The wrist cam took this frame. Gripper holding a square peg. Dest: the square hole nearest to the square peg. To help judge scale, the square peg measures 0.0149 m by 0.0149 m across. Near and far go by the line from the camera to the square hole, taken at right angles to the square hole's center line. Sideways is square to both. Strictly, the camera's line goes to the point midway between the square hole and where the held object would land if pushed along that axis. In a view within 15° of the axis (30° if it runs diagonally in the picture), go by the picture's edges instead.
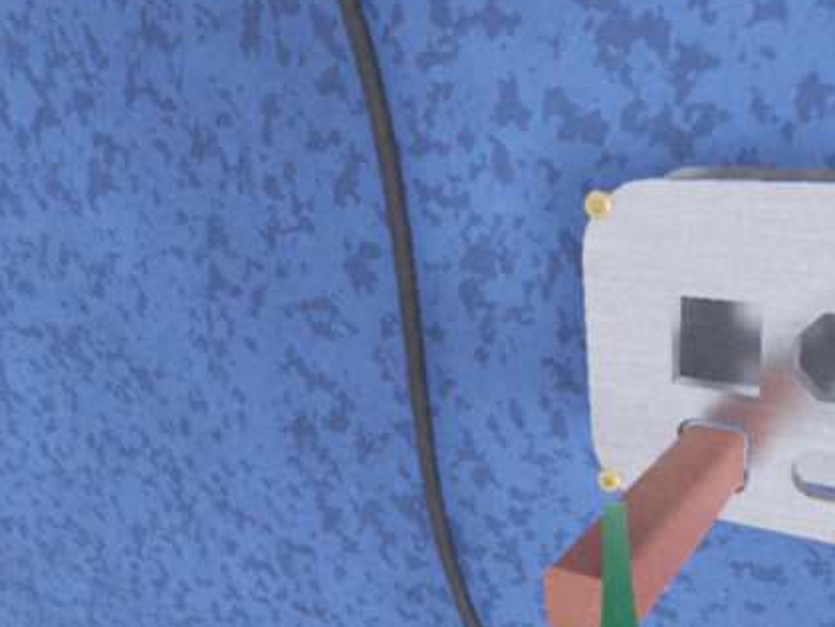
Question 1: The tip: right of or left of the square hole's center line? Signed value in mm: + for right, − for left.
0.3
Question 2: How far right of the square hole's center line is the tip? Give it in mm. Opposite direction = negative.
0.3
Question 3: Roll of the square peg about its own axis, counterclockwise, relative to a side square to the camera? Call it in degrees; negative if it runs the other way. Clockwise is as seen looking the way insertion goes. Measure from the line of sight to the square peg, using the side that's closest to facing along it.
34
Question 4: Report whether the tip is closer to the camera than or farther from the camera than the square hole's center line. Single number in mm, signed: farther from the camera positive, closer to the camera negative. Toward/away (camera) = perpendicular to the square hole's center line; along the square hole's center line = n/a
-0.8
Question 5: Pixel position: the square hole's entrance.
[712, 456]
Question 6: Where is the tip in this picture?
[714, 455]
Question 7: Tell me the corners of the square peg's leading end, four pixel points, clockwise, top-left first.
[686, 422], [745, 432], [743, 488], [685, 477]
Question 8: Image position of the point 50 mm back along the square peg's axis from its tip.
[623, 562]
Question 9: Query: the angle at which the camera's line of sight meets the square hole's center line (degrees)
32 deg
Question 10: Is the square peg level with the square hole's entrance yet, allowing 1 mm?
yes
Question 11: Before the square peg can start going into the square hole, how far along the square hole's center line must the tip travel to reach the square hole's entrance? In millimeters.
0.2 mm
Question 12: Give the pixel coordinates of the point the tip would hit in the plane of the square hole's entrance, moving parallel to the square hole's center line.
[715, 455]
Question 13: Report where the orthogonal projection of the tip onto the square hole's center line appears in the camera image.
[712, 456]
